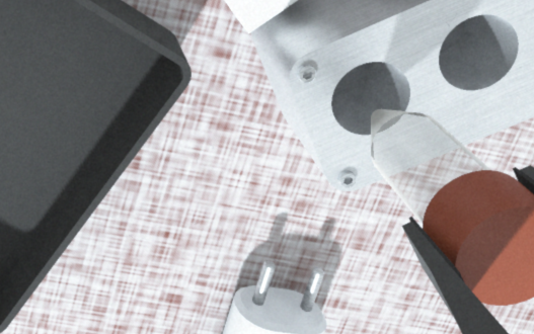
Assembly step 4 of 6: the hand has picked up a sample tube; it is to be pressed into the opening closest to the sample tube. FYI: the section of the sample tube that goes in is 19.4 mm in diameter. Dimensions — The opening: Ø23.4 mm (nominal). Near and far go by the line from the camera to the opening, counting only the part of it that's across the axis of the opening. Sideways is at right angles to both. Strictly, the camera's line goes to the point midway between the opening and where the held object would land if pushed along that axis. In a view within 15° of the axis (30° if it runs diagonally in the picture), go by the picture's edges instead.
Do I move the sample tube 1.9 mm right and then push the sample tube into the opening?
Yes. It's already straight, so go ahead.
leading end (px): (379, 116)
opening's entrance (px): (370, 99)
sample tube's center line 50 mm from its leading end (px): (477, 219)
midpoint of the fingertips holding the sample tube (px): (471, 213)
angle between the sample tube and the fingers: 5°
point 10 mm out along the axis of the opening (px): (385, 113)
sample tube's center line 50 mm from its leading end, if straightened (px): (478, 218)
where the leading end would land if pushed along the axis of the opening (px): (367, 104)
